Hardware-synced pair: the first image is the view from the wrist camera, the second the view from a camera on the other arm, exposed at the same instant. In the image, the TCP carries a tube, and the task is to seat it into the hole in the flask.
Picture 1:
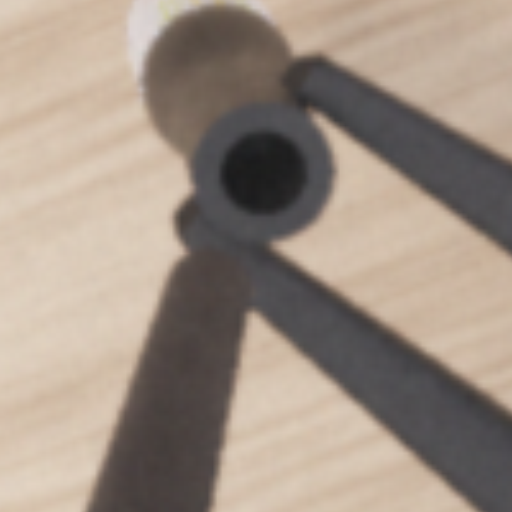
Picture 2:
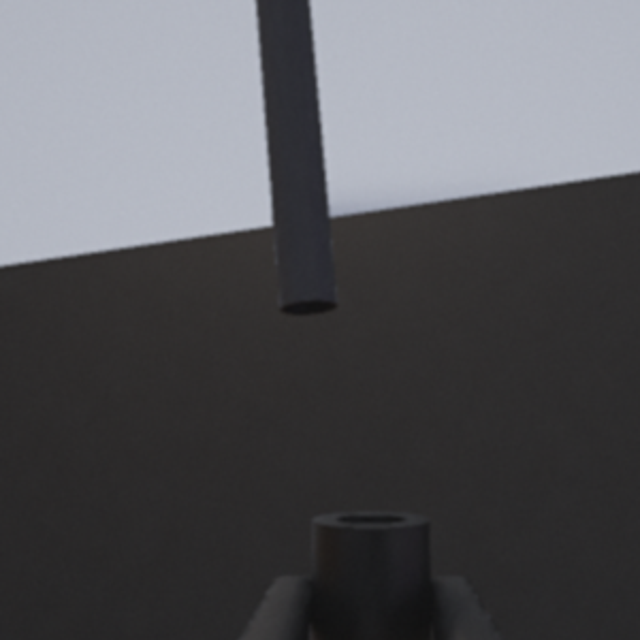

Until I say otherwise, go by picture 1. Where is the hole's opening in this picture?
(263, 173)

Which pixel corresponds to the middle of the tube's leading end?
(208, 290)

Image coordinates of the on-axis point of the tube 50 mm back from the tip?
(156, 483)

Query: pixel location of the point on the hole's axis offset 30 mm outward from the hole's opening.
(296, 241)

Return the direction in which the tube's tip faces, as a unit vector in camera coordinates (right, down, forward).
[0.17, -0.19, 0.97]

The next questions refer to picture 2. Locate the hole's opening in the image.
(371, 519)

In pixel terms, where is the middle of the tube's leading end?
(308, 308)

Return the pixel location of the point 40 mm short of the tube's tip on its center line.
(287, 58)

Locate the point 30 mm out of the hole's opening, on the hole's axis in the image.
(371, 305)

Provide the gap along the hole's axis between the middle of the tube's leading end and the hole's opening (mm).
30.1 mm

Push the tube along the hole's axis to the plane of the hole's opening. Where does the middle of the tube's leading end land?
(307, 515)

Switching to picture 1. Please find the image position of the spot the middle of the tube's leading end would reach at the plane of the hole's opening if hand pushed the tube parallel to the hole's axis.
(187, 216)

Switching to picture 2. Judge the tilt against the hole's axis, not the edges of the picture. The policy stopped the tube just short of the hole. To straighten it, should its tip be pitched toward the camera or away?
Its tip should be pitched away from the camera.

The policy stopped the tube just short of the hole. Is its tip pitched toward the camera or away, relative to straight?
Its tip is pitched toward the camera.

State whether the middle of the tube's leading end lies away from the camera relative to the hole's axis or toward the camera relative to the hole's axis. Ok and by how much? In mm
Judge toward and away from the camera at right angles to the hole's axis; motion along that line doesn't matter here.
Away, 4.1 mm

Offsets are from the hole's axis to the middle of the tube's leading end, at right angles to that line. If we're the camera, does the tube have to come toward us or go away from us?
toward us

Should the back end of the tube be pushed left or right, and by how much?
Right, 5°

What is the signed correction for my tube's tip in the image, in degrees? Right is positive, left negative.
-5°
